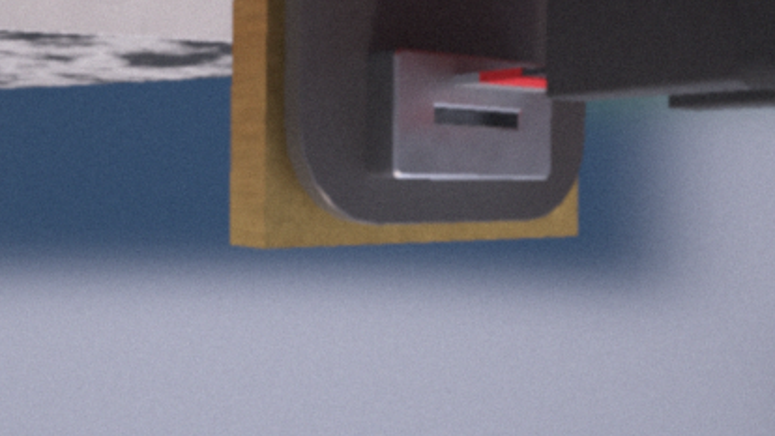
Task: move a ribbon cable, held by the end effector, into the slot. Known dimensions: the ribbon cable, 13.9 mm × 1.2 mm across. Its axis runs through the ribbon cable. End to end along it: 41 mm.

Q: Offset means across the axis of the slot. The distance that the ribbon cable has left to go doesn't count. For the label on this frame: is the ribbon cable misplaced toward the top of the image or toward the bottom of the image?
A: Top
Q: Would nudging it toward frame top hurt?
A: Yes
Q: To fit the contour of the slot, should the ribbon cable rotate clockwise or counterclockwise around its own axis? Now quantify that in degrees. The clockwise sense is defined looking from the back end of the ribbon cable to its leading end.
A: 0°
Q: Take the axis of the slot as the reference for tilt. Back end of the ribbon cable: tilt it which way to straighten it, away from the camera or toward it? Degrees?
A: Away from the camera, 2°
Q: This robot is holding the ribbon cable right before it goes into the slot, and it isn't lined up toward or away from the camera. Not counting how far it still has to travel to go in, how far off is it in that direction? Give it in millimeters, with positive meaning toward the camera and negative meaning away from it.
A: -3 mm
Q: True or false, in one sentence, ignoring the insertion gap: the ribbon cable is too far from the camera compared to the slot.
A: True, it is too far from the camera.
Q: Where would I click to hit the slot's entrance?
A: (479, 117)
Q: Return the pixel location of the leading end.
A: (495, 84)
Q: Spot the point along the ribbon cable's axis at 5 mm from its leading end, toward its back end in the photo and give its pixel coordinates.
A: (528, 80)
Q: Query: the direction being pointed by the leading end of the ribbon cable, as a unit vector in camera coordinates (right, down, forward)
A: [-0.51, -0.01, 0.86]
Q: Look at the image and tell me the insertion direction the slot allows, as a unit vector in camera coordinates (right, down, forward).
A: [-0.54, -0.01, 0.84]
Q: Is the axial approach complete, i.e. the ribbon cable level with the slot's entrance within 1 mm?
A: Yes
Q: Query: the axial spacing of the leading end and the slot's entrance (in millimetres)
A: 0 mm
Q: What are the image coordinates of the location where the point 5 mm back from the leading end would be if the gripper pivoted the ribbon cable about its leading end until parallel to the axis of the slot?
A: (529, 80)
